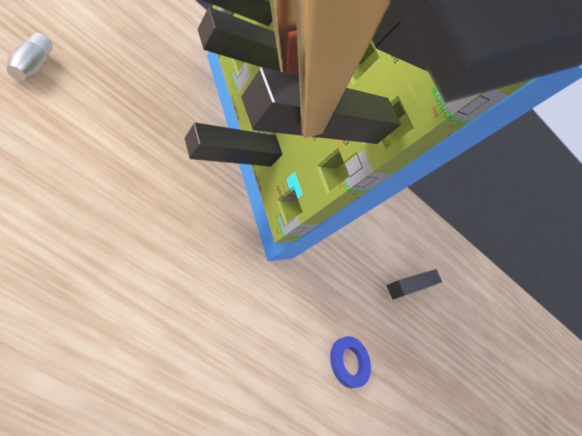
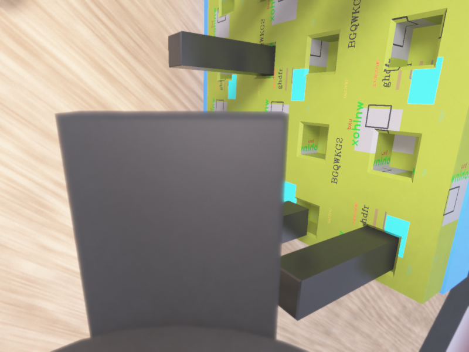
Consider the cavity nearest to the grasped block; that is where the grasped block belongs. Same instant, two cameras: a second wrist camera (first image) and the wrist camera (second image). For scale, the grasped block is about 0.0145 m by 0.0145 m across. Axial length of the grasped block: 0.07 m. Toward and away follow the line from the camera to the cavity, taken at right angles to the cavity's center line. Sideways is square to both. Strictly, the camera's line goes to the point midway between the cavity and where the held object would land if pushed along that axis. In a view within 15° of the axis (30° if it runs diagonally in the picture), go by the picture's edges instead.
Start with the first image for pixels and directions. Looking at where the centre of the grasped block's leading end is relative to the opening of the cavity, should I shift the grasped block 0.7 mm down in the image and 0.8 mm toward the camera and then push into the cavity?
No. Tilt the grasped block's rear end 2 degrees up in the image, pivoting on its tip. Then make that move, and guide it straight in.
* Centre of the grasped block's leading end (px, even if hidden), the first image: (383, 121)
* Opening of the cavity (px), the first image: (390, 124)
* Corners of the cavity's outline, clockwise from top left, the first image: (371, 121), (396, 99), (410, 128), (383, 148)
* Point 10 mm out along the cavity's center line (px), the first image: (376, 121)
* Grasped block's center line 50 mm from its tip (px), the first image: (300, 107)
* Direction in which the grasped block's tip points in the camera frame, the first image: [0.78, -0.07, 0.63]
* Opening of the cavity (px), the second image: (304, 217)
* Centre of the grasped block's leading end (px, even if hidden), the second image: (298, 217)
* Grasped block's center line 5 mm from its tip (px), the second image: (291, 219)
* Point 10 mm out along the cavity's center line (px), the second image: (290, 220)
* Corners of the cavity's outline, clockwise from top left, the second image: (294, 199), (317, 207), (314, 236), (292, 225)
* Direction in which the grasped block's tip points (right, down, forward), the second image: [0.84, -0.15, 0.52]
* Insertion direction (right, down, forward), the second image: [0.82, -0.12, 0.55]
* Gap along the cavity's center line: 4.7 mm
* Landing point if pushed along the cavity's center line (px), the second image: (304, 215)
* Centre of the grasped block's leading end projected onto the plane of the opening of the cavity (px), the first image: (389, 123)
